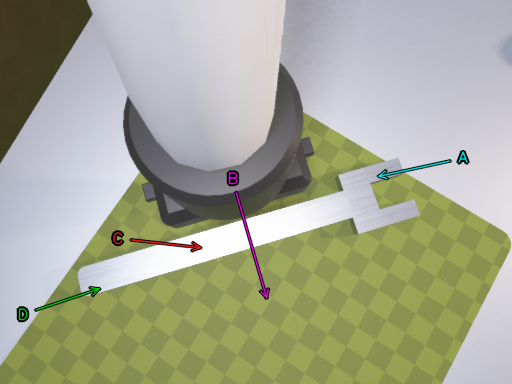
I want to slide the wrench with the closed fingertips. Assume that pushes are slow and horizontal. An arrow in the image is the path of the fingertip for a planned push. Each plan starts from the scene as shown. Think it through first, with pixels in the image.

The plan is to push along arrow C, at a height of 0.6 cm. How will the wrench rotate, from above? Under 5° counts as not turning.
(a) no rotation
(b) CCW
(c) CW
Center of mass: (263, 229)
Path: (131, 239) to (200, 247)
Looking along the push, its line passes 1.7 cm right of the center of mass.
Pushing on the right turns it counterclockwise.
Answer: b

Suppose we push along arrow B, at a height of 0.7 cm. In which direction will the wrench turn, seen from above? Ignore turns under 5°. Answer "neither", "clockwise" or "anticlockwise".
Center of mass: (263, 229)
Path: (236, 192) to (266, 297)
Looking along the push, its line passes 1.1 cm right of the center of mass.
Pushing on the right turns it counterclockwise.
Answer: anticlockwise
